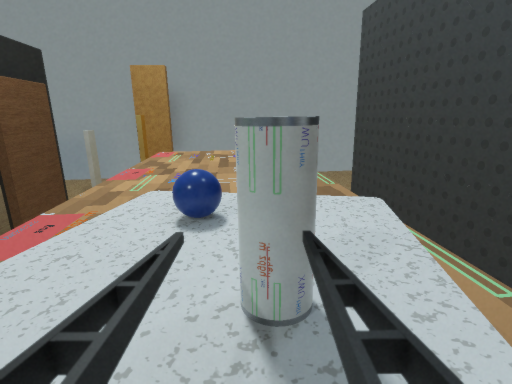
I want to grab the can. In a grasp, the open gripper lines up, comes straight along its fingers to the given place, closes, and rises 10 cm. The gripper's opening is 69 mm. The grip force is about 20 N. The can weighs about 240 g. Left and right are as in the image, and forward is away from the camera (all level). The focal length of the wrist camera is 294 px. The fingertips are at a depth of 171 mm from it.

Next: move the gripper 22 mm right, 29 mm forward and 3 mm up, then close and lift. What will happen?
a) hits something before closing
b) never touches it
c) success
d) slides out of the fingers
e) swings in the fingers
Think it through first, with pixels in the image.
Open fingertips: [226, 214] and [328, 213]
Their height above the table: 70 mm
Way in: clear.
The fingers overlap it by 22 mm from their tips.
Width at the pads: 51 mm
Once gripped, the pads press on it about 10° from head-on.
Weight: about 240 g
Center of mass: [276, 217]
The pads can hold that.
Answer: c
